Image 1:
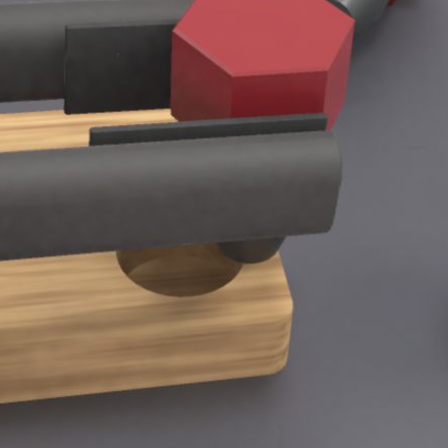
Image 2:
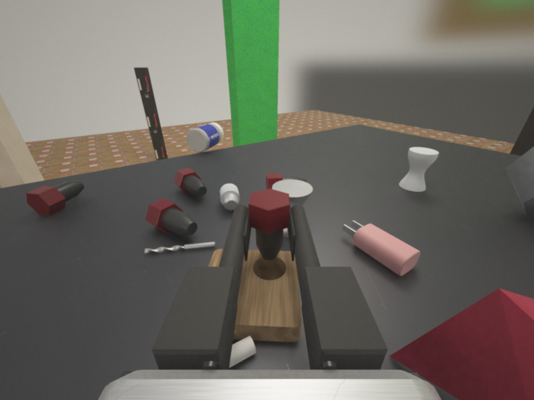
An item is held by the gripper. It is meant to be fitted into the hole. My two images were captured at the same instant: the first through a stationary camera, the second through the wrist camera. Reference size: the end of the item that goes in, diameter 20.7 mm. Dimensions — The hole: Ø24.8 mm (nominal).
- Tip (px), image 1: [248, 241]
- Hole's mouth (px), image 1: [181, 250]
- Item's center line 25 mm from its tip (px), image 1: [255, 142]
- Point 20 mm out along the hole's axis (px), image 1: [183, 171]
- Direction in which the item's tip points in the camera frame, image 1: [-0.07, 0.75, 0.66]
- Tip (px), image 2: [269, 254]
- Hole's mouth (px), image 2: [269, 267]
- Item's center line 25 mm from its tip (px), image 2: [269, 229]
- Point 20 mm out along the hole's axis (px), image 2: [269, 246]
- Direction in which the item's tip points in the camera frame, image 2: [0.00, 0.87, 0.49]
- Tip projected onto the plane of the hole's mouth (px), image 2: [269, 255]
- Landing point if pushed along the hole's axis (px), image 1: [248, 242]

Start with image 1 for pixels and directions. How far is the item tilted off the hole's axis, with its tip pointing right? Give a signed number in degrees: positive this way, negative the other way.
0

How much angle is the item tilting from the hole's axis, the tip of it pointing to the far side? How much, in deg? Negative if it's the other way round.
0

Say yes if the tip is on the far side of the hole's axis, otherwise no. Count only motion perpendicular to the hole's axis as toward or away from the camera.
Yes

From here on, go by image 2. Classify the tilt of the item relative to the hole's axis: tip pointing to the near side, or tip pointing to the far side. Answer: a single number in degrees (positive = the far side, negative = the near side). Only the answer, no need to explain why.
0
